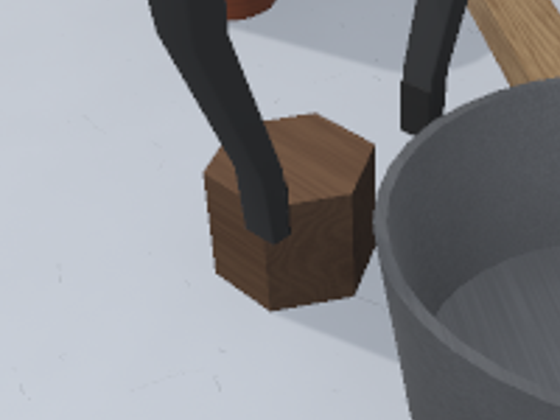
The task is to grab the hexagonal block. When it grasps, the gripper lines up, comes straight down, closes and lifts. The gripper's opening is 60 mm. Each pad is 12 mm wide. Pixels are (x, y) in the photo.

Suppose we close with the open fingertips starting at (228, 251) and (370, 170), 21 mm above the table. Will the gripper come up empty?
No.
